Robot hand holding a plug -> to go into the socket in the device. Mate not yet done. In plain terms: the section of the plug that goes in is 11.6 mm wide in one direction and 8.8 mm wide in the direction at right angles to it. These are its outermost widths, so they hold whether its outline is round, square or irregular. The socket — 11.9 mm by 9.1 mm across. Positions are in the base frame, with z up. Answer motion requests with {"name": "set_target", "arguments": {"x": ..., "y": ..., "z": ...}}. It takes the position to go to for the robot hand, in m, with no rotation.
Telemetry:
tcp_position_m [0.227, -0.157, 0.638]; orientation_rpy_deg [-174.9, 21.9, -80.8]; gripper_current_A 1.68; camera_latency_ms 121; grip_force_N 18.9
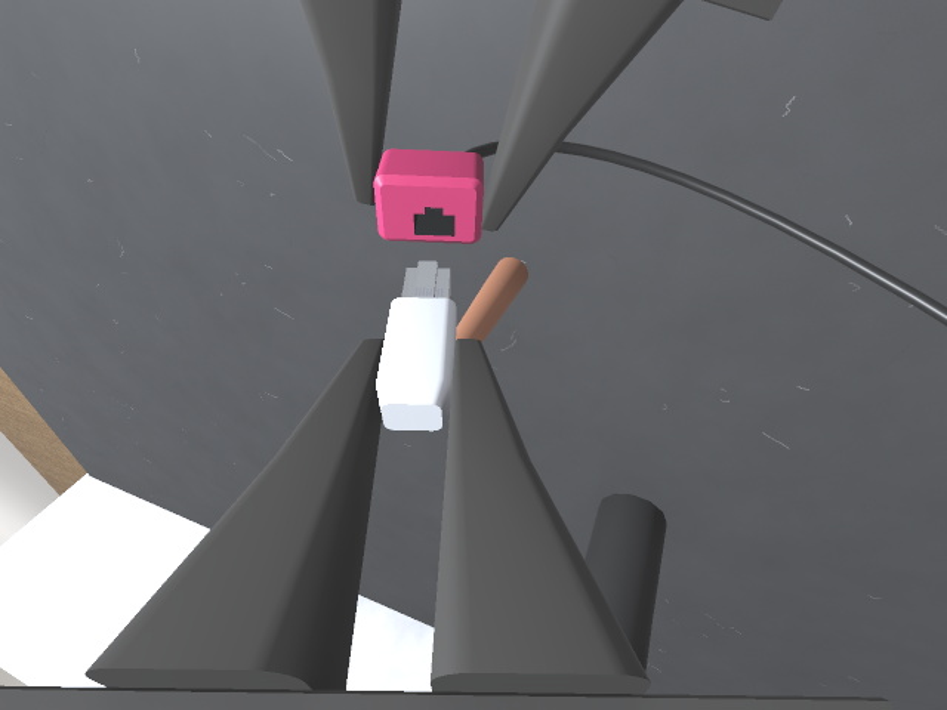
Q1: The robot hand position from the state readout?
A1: [0.227, -0.157, 0.638]
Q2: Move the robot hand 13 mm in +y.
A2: {"name": "set_target", "arguments": {"x": 0.227, "y": -0.144, "z": 0.638}}
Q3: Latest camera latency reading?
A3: 121 ms
